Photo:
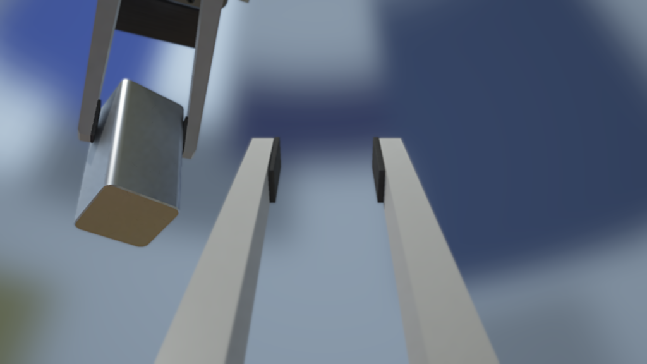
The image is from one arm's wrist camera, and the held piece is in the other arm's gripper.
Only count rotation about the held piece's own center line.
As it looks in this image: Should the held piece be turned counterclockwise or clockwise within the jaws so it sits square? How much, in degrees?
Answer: Counterclockwise, 21 degrees
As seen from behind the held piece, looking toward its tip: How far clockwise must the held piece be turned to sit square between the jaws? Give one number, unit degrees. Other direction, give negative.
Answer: 21
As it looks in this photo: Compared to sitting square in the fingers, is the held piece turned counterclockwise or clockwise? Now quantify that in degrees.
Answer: Clockwise, 21 degrees
